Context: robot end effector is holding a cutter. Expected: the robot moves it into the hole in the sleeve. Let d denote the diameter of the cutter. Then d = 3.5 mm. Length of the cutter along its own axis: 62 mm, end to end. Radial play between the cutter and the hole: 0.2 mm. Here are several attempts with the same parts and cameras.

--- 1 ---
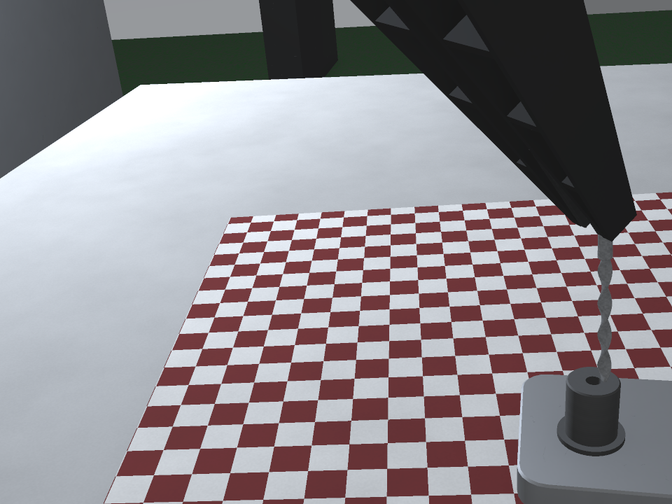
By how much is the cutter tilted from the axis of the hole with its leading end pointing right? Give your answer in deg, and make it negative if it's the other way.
2
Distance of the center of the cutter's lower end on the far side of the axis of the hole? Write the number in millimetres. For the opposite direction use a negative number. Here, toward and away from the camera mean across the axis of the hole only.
-3
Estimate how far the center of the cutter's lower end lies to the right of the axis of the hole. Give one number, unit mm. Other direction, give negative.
3
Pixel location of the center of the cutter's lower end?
[604, 378]
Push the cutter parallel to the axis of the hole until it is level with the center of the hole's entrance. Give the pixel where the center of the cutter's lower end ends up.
[603, 387]

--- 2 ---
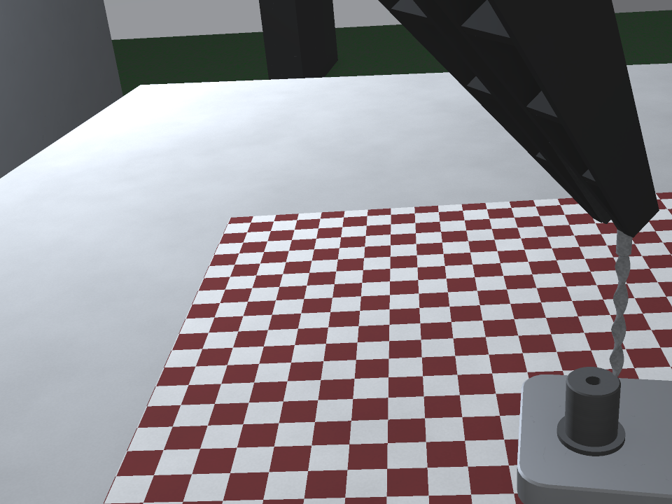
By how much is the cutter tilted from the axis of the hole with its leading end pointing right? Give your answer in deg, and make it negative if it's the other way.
0
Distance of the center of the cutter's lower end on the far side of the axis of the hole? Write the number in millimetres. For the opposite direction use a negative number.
-4
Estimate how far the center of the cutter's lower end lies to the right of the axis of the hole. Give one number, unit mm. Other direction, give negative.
5
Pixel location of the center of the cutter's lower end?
[615, 372]
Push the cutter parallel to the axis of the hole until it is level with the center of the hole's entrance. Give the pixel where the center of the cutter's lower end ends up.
[614, 390]

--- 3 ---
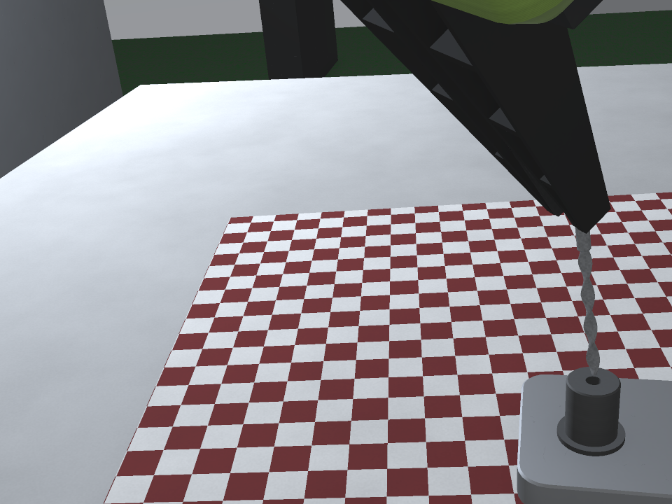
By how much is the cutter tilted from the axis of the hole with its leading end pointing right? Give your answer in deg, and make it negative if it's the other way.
7
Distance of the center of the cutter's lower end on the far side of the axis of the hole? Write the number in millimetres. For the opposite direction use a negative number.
1
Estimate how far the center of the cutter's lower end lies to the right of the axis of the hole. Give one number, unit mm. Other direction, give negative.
0
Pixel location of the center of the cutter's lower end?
[594, 372]
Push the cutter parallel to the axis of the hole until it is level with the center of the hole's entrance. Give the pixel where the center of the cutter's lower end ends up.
[593, 378]

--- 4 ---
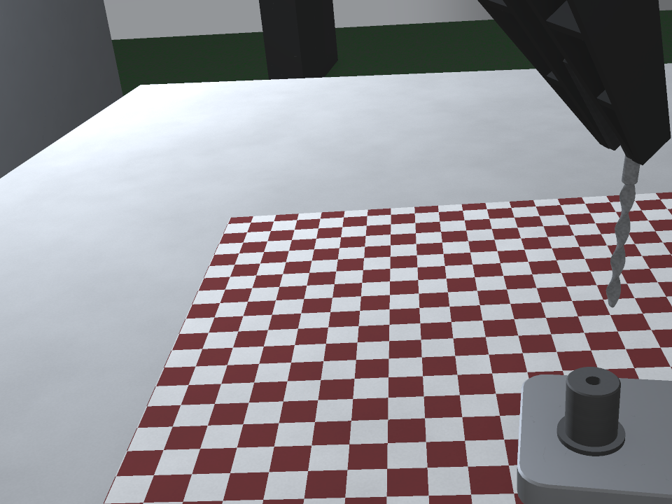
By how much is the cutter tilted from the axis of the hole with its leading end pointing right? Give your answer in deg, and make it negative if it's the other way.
-4
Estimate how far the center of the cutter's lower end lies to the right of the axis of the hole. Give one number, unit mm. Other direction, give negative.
3
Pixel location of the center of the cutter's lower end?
[611, 303]
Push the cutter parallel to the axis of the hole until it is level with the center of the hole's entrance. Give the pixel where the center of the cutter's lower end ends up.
[606, 381]

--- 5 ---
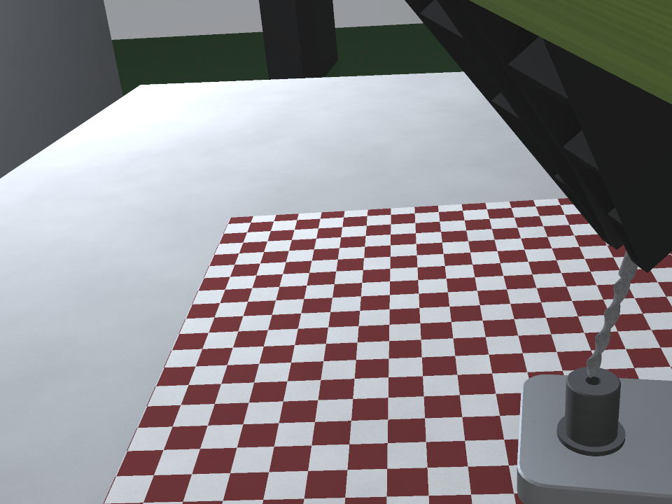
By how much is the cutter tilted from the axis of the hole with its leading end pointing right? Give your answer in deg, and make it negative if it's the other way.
-12
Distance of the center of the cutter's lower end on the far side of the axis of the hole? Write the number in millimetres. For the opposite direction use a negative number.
-6
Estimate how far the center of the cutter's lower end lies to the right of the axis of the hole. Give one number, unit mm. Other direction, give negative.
-1
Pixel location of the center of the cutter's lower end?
[589, 372]
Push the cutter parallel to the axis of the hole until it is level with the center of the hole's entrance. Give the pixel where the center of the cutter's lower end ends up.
[589, 392]

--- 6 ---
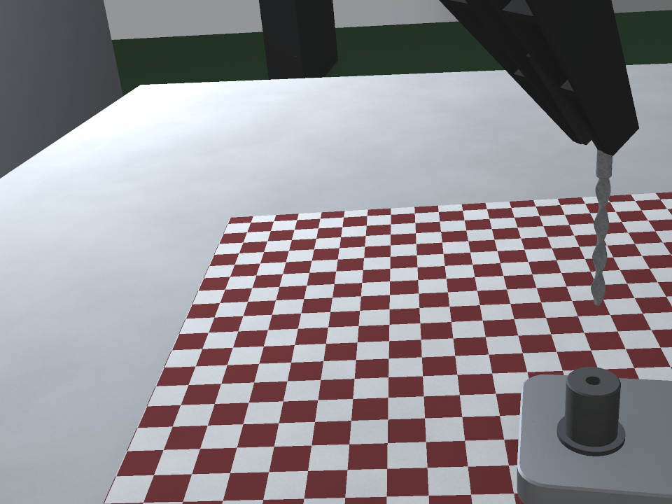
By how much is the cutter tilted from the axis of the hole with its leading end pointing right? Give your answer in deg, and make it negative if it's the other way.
0
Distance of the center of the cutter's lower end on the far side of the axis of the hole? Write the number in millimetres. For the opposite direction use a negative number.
0
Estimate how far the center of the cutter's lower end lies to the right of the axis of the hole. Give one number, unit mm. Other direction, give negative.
0
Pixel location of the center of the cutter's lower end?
[597, 302]
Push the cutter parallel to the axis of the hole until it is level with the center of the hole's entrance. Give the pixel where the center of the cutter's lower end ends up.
[593, 380]

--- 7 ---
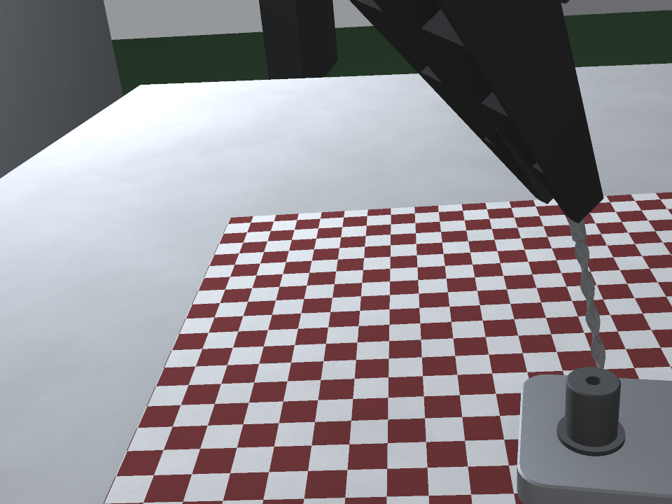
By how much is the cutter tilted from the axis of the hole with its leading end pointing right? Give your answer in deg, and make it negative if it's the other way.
11
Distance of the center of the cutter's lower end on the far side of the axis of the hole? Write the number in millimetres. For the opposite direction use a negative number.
-3
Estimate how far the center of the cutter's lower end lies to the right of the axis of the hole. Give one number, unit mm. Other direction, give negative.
2
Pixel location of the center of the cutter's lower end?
[600, 367]
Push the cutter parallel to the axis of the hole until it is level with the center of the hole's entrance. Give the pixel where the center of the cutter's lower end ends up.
[599, 388]

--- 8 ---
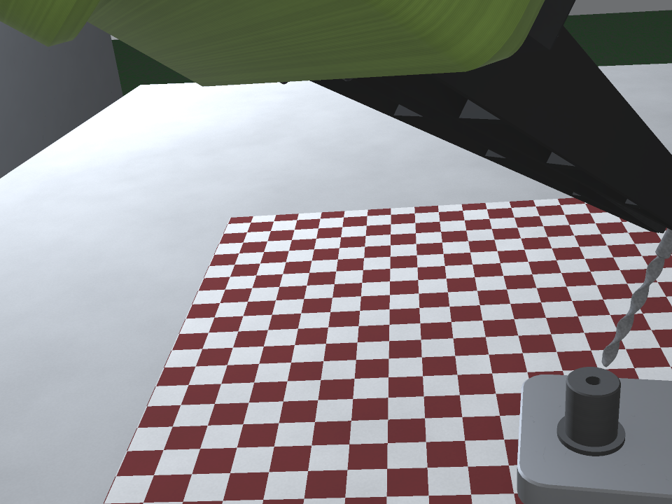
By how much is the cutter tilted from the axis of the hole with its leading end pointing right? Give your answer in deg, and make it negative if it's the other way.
-20
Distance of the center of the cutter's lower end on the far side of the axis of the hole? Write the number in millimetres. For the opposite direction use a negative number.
2
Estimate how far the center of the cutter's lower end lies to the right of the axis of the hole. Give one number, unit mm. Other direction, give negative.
3
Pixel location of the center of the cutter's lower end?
[604, 363]
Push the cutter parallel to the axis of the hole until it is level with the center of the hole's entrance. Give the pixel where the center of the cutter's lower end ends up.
[603, 377]
